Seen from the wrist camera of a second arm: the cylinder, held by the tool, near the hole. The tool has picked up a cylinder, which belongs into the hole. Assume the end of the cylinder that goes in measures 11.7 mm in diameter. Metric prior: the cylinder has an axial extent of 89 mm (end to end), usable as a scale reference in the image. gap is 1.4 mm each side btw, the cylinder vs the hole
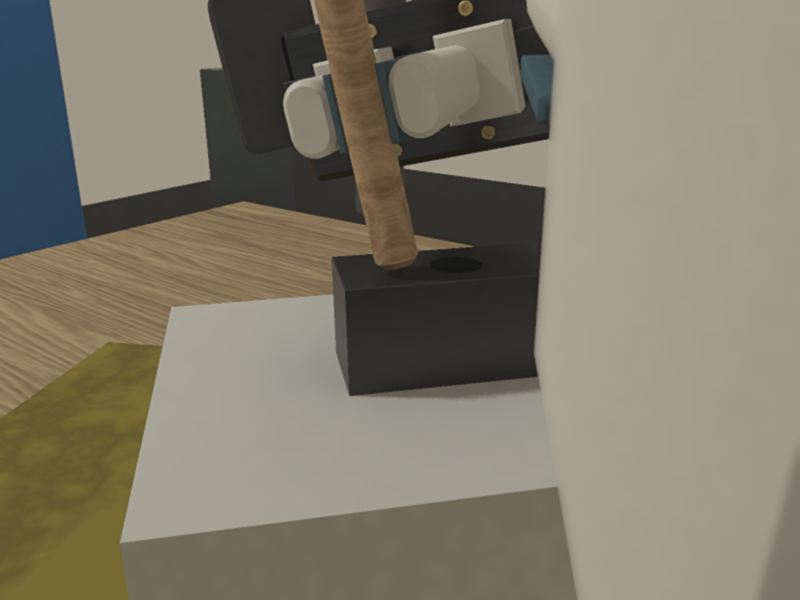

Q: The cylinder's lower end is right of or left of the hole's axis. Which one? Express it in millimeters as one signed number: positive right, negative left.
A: -15.8

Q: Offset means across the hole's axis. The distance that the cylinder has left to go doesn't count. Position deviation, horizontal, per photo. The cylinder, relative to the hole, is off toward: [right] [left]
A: Left

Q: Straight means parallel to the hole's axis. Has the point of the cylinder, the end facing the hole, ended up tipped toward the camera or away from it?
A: Toward the camera

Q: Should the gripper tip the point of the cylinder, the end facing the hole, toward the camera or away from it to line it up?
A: Away from it

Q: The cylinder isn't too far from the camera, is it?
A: No, it isn't.

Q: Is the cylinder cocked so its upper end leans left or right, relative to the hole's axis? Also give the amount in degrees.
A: 12° left

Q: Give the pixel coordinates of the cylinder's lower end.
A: (398,265)

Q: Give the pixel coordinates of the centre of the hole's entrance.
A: (456,264)

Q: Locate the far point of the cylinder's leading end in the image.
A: (398,261)

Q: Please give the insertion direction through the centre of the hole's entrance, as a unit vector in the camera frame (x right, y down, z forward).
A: [0.01, 0.94, 0.34]

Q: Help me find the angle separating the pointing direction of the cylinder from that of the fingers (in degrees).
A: 90

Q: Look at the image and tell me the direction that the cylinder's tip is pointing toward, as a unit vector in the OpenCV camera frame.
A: [0.21, 0.93, 0.29]

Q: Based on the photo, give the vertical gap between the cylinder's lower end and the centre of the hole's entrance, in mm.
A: 2.4

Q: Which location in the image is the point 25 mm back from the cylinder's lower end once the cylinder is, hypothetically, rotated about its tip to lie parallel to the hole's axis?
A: (396,171)

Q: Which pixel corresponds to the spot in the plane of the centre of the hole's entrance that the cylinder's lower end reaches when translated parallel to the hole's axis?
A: (398,273)
